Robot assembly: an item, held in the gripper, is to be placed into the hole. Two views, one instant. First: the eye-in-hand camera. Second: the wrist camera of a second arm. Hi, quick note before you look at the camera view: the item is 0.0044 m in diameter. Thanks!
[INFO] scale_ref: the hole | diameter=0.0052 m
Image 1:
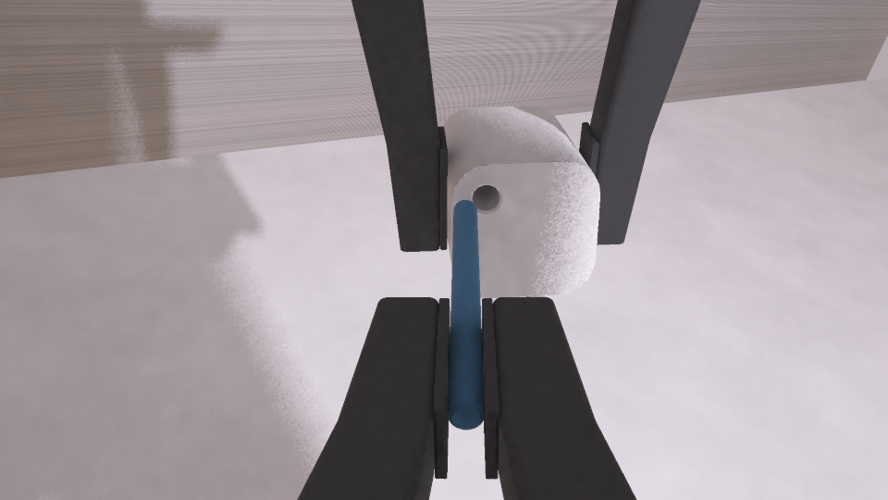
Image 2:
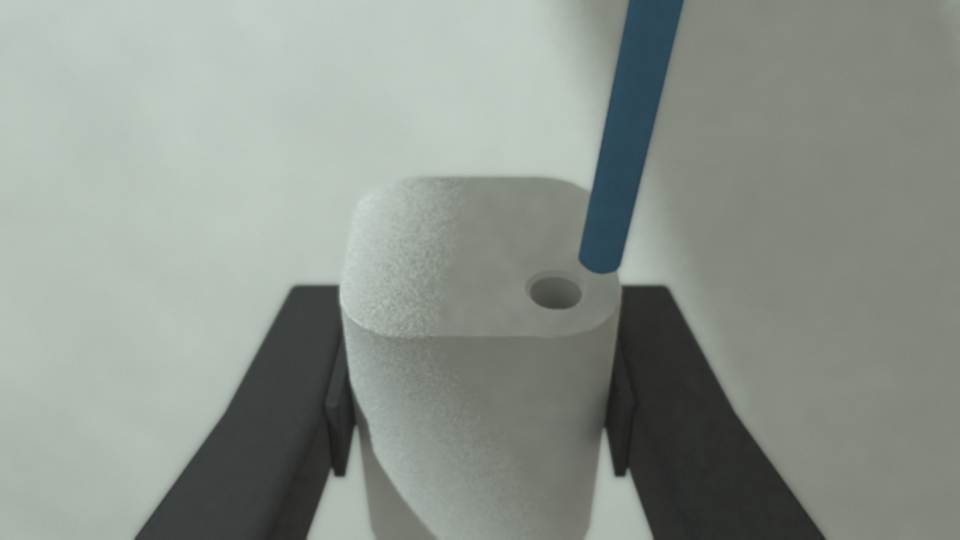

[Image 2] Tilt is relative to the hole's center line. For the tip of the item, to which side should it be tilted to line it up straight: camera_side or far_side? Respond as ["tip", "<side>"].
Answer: ["tip", "far_side"]
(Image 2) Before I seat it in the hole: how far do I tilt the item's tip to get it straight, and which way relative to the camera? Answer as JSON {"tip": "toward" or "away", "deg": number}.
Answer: {"tip": "away", "deg": 2}
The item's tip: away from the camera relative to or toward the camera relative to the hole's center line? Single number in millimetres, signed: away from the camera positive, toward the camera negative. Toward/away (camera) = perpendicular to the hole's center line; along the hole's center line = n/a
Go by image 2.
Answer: 1.5
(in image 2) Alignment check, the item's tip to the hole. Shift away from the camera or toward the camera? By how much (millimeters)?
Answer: 1.5 mm toward
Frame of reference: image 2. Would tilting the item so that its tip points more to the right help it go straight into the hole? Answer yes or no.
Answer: yes
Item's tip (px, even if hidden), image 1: (465, 209)
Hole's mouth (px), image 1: (486, 199)
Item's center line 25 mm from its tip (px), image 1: (465, 274)
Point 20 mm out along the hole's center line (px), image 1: (500, 245)
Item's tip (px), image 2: (598, 264)
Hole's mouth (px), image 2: (556, 289)
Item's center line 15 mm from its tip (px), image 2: (628, 129)
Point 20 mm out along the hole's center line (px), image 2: (569, 109)
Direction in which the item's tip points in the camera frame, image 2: [-0.09, 0.79, 0.61]
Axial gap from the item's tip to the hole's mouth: 2.5 mm
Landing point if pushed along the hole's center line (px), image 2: (596, 283)
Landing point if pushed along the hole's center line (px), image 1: (464, 204)
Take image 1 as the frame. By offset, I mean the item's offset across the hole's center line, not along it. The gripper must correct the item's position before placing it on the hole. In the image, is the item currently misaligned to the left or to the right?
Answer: To the left
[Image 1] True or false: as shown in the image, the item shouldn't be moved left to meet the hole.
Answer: True
